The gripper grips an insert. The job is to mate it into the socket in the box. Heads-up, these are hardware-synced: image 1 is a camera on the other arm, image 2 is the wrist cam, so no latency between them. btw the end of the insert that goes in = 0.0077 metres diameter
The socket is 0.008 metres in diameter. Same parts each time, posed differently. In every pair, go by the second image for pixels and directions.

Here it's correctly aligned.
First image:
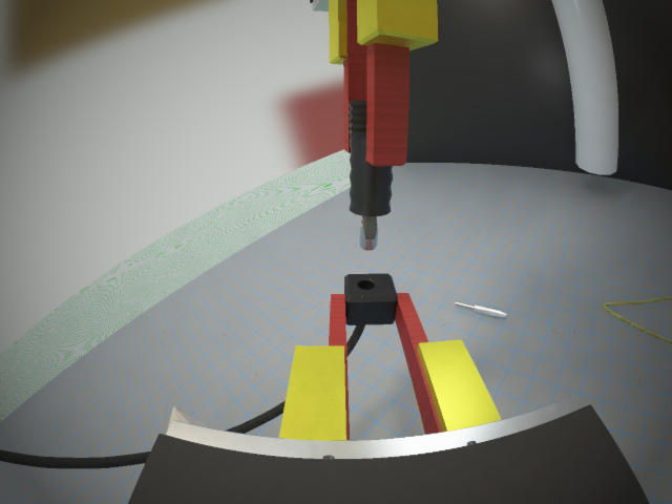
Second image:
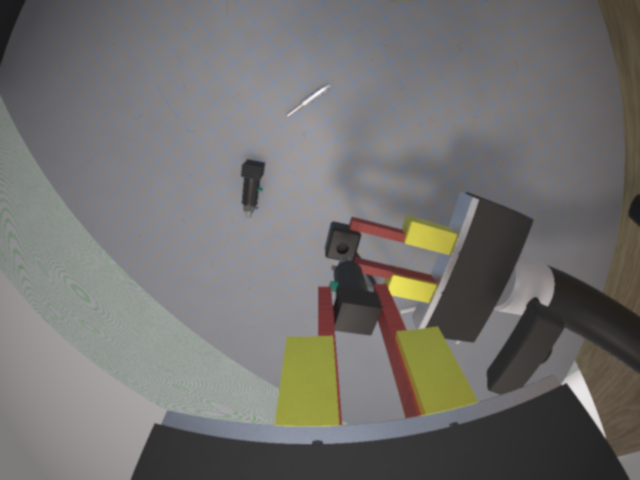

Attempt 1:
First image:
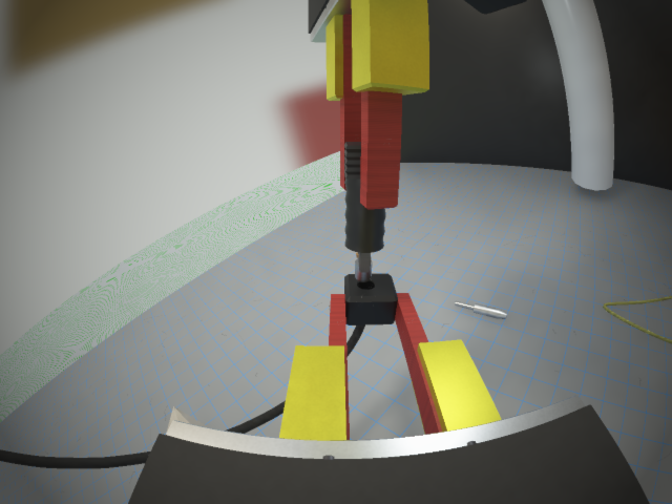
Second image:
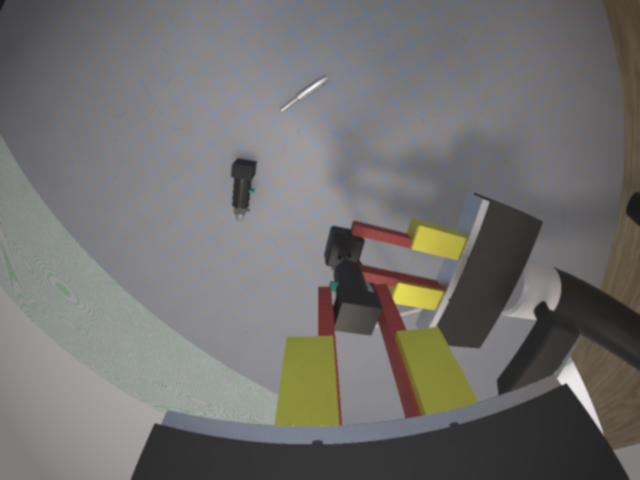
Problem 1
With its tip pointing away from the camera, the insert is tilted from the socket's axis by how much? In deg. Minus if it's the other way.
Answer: 1
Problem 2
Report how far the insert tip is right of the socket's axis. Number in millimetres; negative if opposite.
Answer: -0.5
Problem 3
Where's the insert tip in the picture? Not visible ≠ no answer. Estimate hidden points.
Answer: (345, 261)

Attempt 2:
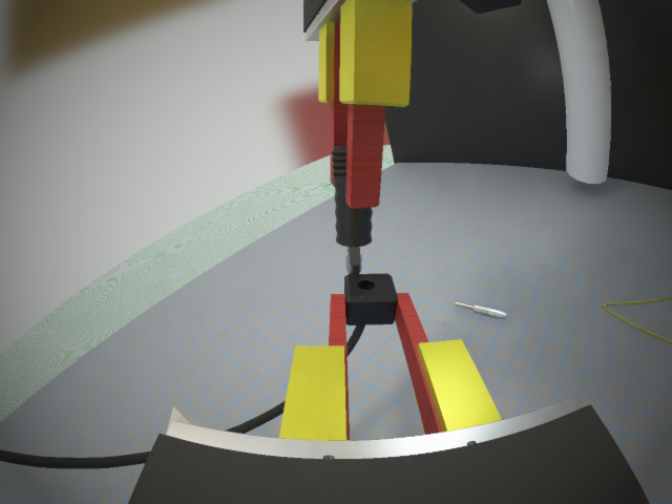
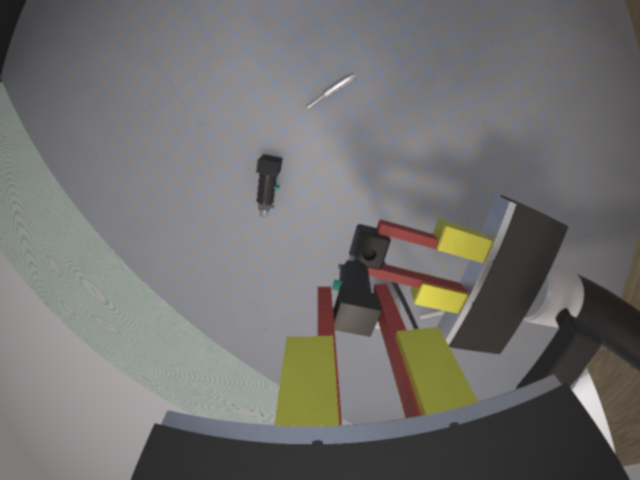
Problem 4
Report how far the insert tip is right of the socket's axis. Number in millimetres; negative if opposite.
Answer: -10.9
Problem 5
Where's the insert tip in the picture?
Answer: (353, 259)

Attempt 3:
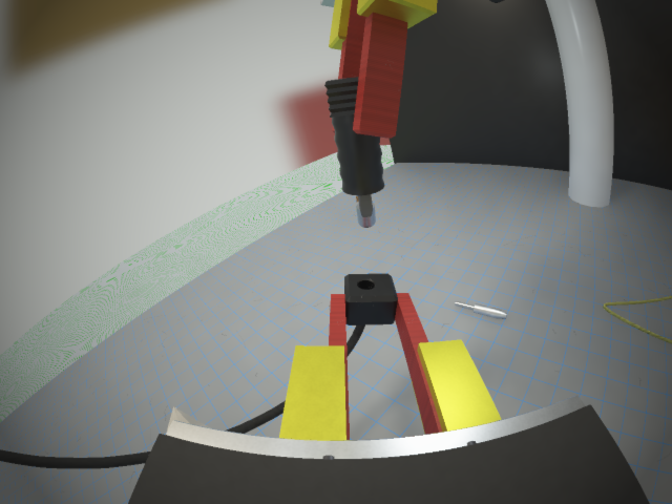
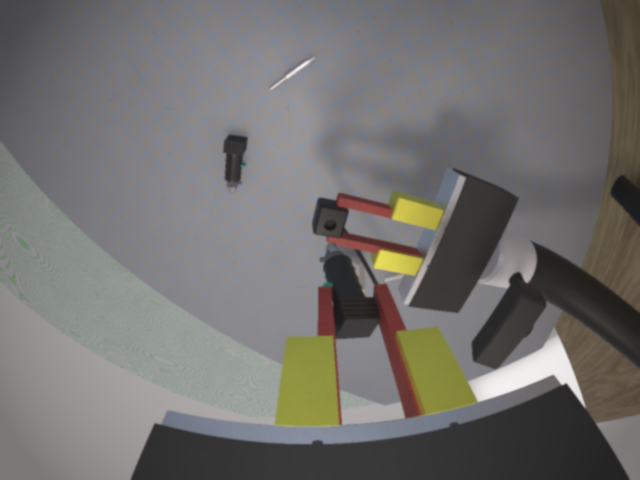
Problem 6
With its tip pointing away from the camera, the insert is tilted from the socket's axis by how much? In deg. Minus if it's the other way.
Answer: -10
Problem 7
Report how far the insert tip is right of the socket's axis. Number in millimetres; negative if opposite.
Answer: -3.0
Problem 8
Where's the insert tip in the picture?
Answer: (331, 246)

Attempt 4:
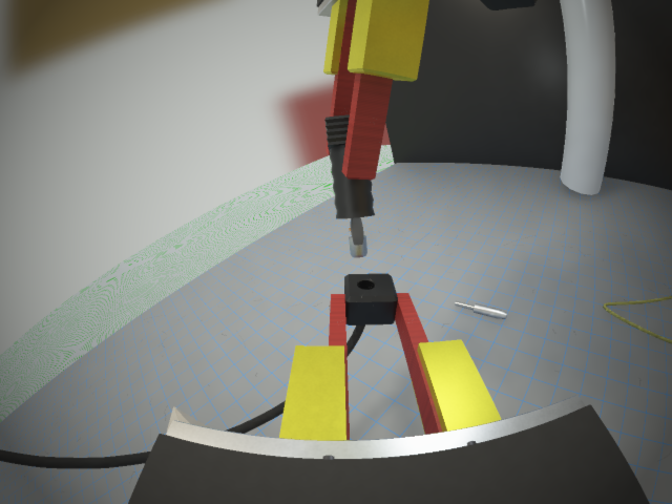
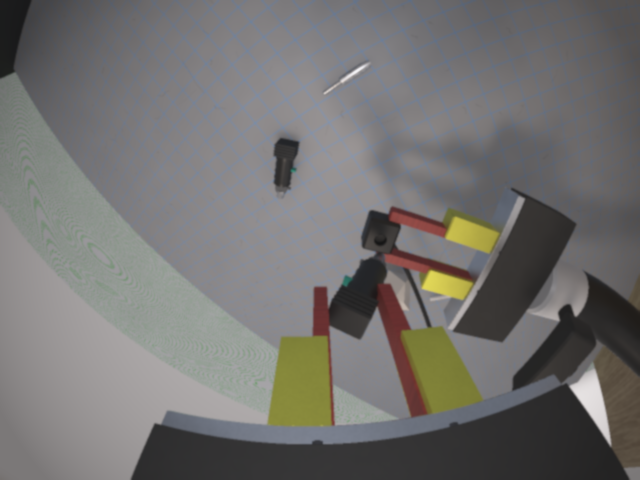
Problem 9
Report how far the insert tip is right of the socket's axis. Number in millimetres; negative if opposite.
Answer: -2.1
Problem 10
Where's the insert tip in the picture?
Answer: (380, 256)

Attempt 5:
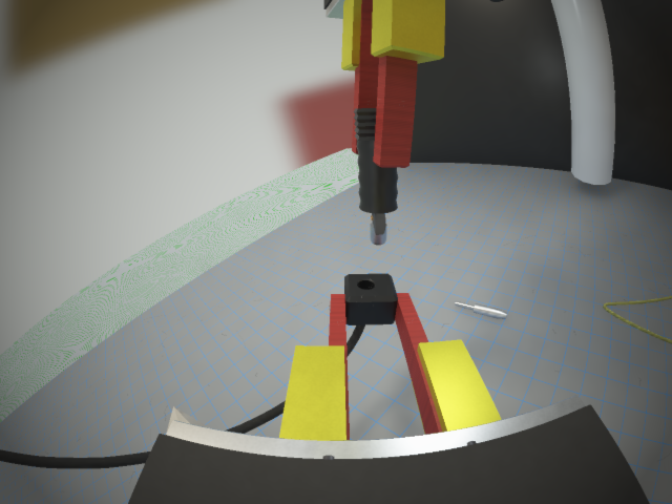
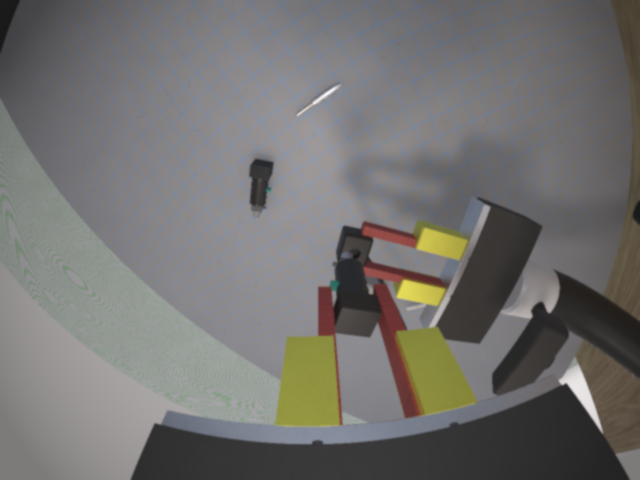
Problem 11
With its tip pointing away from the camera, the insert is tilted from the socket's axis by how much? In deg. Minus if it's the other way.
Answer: -3
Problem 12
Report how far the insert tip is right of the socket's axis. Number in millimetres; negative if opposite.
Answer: -5.3
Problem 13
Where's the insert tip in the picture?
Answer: (346, 255)
